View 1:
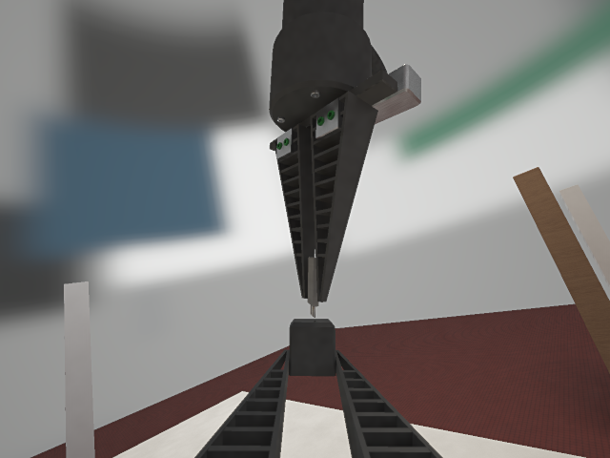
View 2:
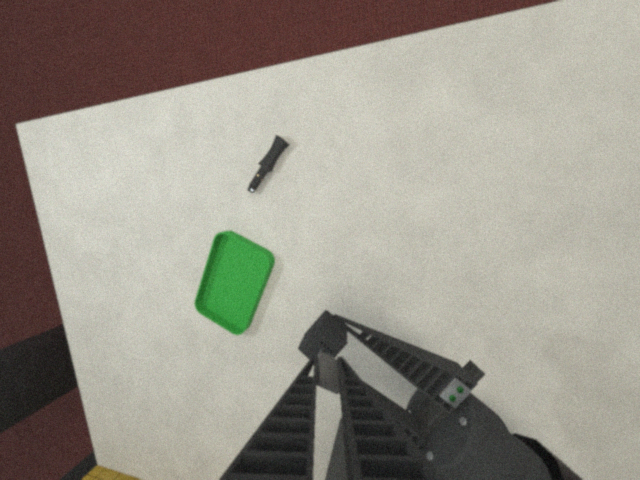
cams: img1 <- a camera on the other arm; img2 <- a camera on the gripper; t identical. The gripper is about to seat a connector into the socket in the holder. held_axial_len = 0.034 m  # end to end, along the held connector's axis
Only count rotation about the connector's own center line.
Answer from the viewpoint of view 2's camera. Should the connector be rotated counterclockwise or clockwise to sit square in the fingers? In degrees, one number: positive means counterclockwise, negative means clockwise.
23.9
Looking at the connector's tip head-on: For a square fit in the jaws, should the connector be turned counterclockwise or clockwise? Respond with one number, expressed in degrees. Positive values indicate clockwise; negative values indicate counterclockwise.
23.9
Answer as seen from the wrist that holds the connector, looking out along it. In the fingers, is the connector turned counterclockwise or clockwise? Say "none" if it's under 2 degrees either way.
Clockwise
